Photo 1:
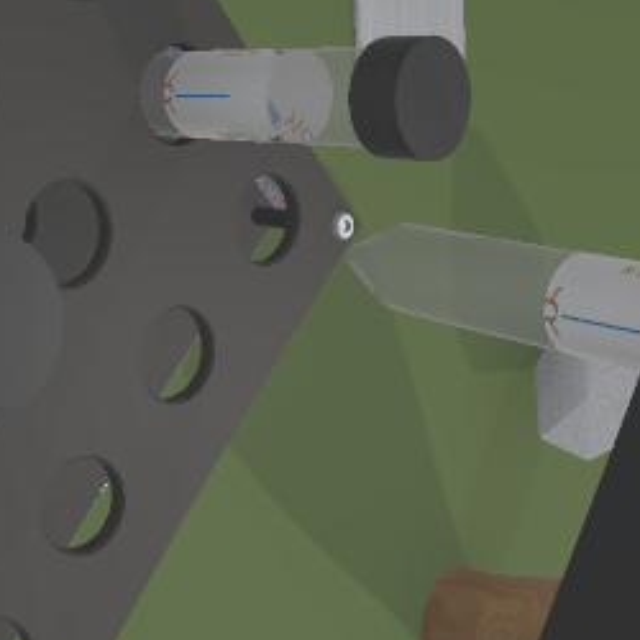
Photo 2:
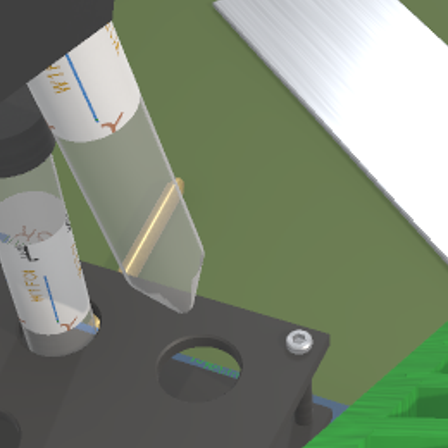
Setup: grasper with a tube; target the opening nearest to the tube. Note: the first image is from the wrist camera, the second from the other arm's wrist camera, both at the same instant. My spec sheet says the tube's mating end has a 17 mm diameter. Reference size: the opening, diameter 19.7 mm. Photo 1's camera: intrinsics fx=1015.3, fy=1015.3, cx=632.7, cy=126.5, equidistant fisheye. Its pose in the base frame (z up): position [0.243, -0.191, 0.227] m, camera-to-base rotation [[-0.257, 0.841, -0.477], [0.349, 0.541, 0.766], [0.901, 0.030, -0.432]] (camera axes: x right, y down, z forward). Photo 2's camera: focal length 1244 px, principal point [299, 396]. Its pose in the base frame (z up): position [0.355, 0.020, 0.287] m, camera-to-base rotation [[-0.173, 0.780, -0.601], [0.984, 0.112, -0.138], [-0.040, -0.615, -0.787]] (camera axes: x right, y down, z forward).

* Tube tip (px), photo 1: [354, 255]
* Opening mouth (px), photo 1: [268, 219]
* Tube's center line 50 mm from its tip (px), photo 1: [538, 295]
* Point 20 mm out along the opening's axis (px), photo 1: [333, 227]
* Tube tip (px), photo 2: [183, 305]
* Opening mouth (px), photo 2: [198, 367]
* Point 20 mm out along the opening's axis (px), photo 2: [188, 310]
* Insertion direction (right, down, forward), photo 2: [0.04, 0.62, 0.79]
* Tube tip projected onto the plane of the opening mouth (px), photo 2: [197, 385]
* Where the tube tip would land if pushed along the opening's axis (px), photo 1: [262, 242]
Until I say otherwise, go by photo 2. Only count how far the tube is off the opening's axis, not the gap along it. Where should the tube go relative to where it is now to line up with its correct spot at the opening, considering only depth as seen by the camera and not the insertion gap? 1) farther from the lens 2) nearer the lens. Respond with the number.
1
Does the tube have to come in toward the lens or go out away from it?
out
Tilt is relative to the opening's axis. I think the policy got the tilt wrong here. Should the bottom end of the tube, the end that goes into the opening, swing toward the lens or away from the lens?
toward
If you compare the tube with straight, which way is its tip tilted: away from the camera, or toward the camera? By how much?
Away from the camera, 3.4 degrees
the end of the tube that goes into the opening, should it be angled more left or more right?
left
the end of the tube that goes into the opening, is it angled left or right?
right
